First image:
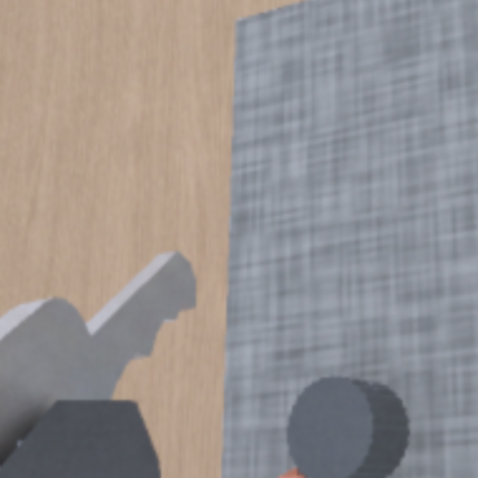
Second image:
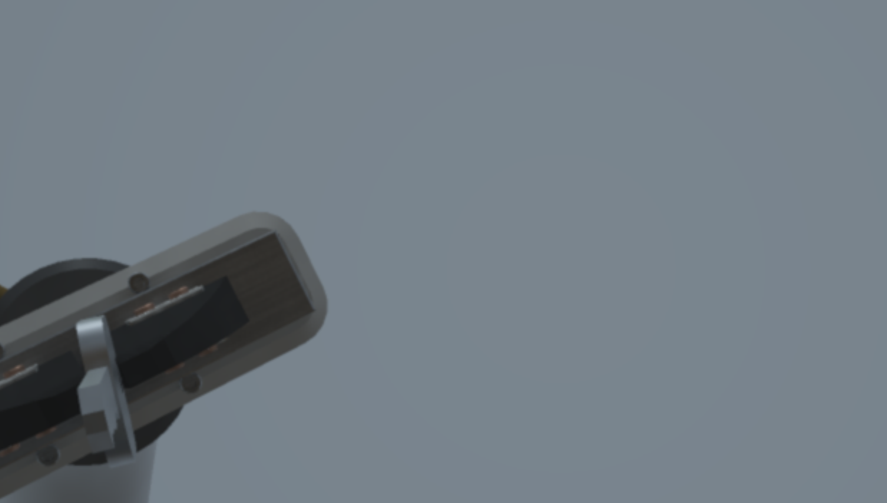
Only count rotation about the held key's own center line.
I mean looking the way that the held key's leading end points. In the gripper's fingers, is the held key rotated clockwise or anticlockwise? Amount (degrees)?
anticlockwise, 14°
